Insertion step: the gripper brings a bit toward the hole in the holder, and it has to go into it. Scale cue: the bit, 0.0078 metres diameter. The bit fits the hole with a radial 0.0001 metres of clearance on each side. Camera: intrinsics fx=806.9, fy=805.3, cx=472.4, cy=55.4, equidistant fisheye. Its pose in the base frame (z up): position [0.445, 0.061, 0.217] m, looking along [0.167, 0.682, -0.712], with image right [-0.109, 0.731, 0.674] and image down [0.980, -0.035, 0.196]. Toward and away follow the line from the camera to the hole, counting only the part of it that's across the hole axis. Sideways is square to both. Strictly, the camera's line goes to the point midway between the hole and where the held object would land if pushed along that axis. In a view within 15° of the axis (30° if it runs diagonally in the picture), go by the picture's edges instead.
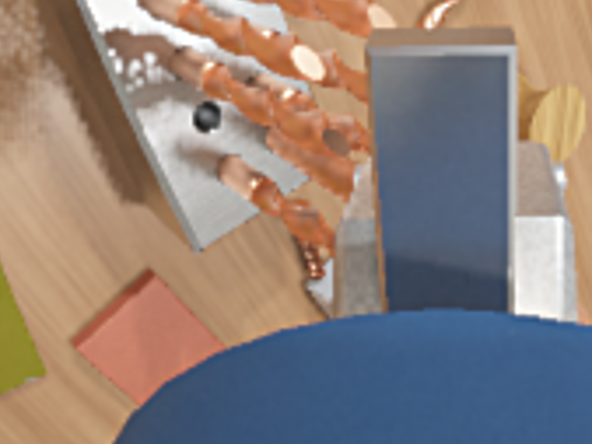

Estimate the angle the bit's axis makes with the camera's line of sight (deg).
32°
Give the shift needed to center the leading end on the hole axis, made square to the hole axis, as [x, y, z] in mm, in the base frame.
[2.6, -5.2, 0.0]
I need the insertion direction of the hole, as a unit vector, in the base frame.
[0.00, 0.00, -1.00]
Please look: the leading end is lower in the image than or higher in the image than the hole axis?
Higher
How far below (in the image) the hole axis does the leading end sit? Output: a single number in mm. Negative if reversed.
-5.0
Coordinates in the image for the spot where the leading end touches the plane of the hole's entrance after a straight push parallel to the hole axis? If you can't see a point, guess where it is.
(227, 106)
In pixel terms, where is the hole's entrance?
(208, 117)
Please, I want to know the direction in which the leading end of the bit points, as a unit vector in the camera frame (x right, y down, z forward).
[-0.64, -0.21, 0.74]
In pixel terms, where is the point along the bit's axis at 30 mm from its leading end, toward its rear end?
(349, 181)
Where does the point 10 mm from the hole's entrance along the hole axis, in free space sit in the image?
(225, 128)
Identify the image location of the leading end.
(280, 136)
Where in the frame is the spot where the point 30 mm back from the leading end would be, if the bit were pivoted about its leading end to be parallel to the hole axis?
(356, 179)
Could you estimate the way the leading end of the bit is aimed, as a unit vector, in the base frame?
[-0.01, 0.05, -1.00]
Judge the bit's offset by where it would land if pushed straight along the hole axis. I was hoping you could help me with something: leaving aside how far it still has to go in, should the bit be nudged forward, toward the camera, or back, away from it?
forward
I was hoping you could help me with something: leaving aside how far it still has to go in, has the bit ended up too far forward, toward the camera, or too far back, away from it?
back
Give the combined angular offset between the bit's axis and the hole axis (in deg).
3°
